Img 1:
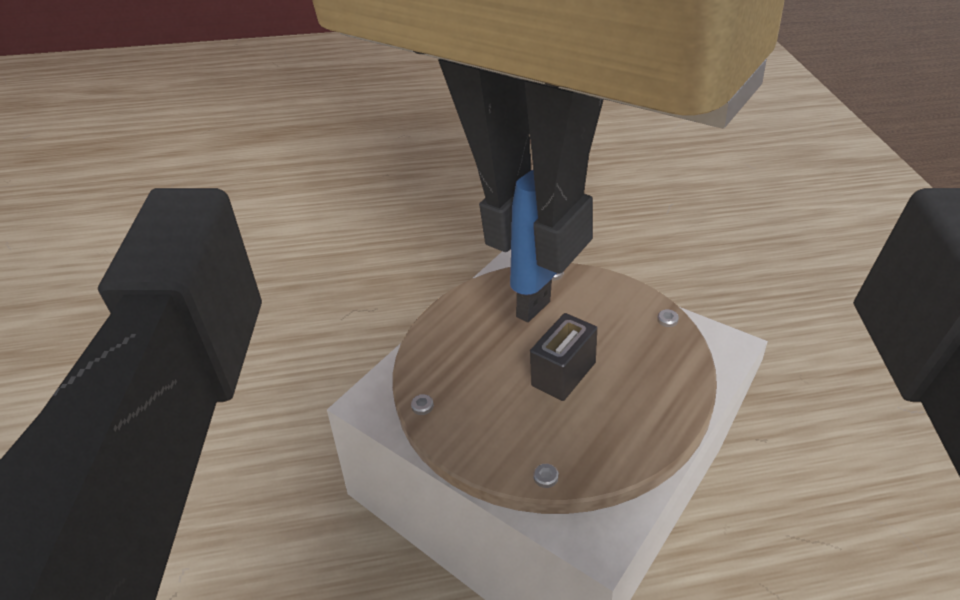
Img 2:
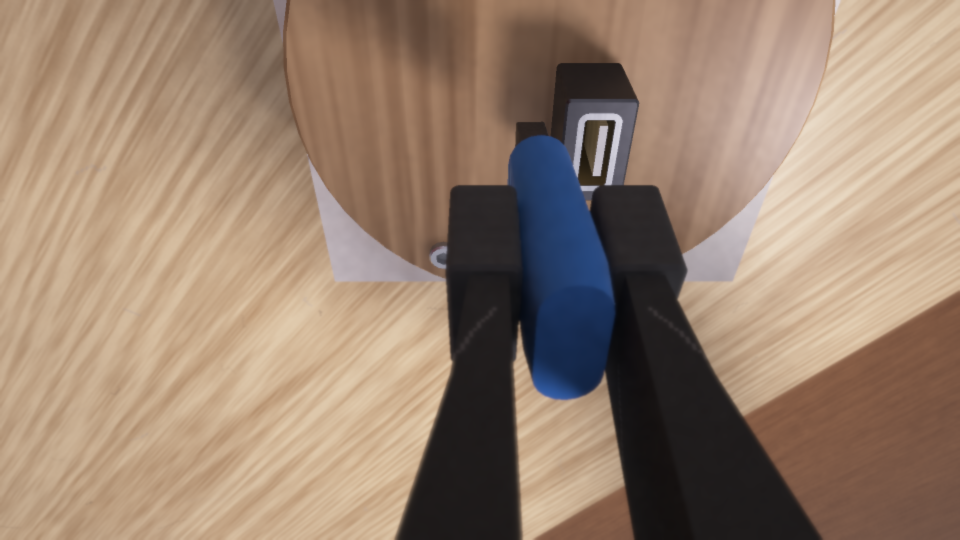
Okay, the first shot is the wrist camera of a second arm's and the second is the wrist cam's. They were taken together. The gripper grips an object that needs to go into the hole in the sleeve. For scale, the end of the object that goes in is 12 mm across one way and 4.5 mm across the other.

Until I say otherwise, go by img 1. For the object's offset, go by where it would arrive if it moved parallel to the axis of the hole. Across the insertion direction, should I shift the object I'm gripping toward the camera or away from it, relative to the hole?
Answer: I should shift it toward the camera.
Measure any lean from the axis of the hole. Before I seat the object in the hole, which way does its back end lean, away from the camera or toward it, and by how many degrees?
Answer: Away from the camera, by 2.5 degrees.
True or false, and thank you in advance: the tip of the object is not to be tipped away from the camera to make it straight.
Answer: False
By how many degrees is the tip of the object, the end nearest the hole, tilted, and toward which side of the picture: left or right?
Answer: 3.9° to the left
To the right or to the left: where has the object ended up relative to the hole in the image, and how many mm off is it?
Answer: To the left, 9 mm
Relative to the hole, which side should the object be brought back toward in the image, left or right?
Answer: Right
